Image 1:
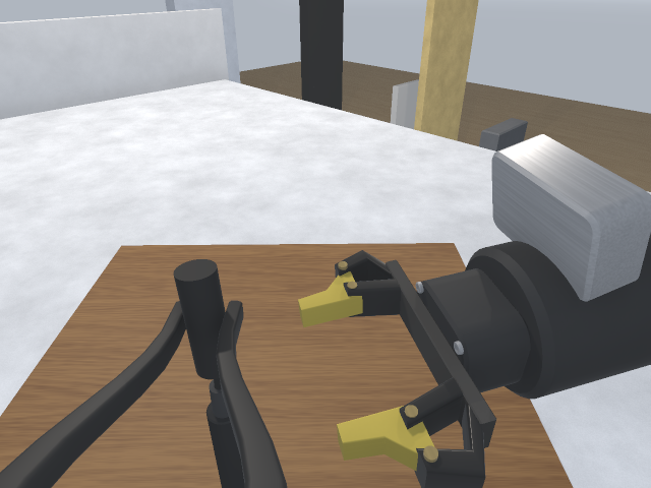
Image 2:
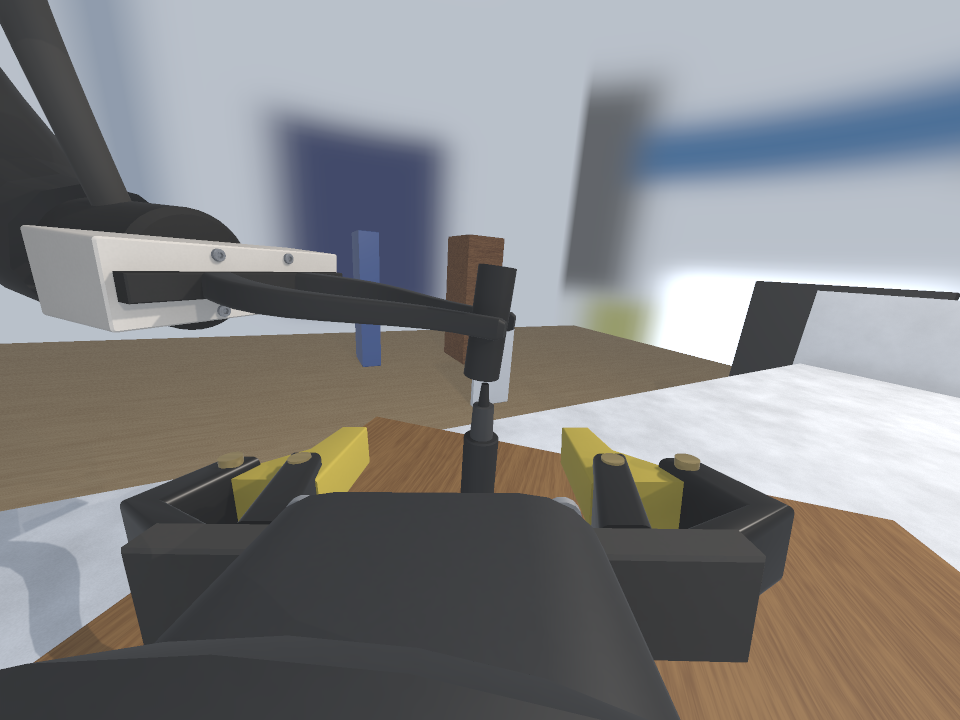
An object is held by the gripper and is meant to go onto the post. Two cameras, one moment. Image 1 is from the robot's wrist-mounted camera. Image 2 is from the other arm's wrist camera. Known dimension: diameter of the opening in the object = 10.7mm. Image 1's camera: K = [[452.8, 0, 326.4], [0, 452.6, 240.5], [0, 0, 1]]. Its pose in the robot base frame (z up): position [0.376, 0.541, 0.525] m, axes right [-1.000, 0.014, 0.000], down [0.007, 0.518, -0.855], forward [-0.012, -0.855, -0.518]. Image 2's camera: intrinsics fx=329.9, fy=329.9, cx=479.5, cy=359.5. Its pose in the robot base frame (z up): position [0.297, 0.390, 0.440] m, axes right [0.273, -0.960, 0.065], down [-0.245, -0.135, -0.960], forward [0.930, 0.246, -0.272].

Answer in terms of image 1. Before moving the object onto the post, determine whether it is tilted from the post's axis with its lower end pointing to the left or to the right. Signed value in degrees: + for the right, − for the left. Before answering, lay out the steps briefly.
Lower end at (215, 366)
30 mm back along its center line: (201, 299)
If it were straight, that would be at (204, 303)
The difference has a component of 1.9 px to the left
At about 3.07 px/mm, that's 1.9 / 3.07 = 0.6 mm
Its back end leans asin(0.6 / 30) = 1° that way, so its lower end points to the right
Final answer: 1

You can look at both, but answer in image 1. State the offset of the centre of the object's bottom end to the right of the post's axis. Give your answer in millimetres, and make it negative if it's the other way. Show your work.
Lower end at (215, 366), post at (217, 368)
Gap along the axis ≈ 2.9 mm
Pushed straight on, it lands at (216, 371)
Its miss has a component of 1.3 px to the left
Scale that way ≈ 2.77 px/mm
Offset = 1.3 / 2.77 = 0.5 mm
Final answer: -0.5

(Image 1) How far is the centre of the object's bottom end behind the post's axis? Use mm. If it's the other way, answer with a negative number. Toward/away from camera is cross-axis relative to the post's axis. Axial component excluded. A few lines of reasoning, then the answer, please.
Image 1: lower end at (215, 366), post at (217, 368)
Image 2: lower end at (481, 376), post at (485, 383)
Let g be the gap along the axis, d the offset away from image 1's camera, and s the offset to the right in image 1
s ≈ -0.5 mm
In image 1 it looks 0.8 mm out along the axis: 0.7 g + 0.71 d = 0.8
In image 2 it looks -1.8 mm across the axis (right is positive): 1.0 d + 0.08 s = -1.8
Solving: g = 2.9 mm, d = -1.8 mm
Final answer: -1.8

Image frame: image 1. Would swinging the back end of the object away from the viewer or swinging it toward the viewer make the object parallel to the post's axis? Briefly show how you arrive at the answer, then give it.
Lower end at (215, 366)
30 mm back along its center line: (201, 299)
If it were straight, that would be at (204, 303)
The difference has a component of 4.2 px away from the viewer
At about 1.79 px/mm, that's 4.2 / 1.79 = 2.3 mm
Its back end leans asin(2.3 / 30) = 4° that way, so its lower end points toward the viewer
Final answer: toward
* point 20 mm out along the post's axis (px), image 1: (210, 328)
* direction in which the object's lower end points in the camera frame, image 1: [0.04, 0.89, 0.46]
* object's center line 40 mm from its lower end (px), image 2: (497, 271)
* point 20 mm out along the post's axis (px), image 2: (488, 333)
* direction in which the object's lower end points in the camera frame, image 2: [-0.14, 0.96, 0.25]
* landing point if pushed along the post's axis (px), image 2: (480, 383)

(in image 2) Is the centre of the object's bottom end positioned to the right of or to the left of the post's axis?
left

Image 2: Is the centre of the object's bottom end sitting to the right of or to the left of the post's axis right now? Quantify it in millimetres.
left, 1.8 mm
